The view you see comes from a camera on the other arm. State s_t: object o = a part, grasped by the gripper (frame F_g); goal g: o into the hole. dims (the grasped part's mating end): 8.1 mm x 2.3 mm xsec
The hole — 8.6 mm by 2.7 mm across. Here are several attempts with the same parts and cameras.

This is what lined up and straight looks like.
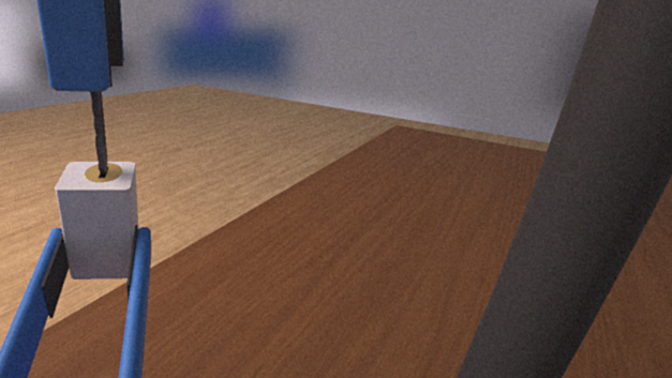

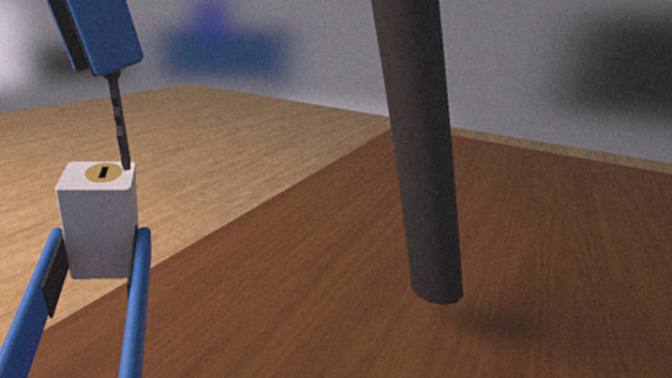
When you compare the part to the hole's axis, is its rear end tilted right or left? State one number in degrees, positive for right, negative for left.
-5
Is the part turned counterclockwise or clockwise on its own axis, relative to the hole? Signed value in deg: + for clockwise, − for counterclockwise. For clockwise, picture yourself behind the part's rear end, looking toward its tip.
0
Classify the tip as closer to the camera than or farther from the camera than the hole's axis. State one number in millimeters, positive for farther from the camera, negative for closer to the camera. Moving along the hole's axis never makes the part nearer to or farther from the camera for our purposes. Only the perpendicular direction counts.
-6.8
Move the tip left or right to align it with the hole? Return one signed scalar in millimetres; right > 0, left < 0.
-8.6
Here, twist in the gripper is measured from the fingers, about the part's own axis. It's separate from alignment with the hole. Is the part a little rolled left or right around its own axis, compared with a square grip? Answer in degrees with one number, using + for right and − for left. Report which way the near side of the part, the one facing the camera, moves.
-29
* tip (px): (127, 169)
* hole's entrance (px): (103, 172)
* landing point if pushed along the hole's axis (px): (127, 179)
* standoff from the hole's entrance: 4.2 mm
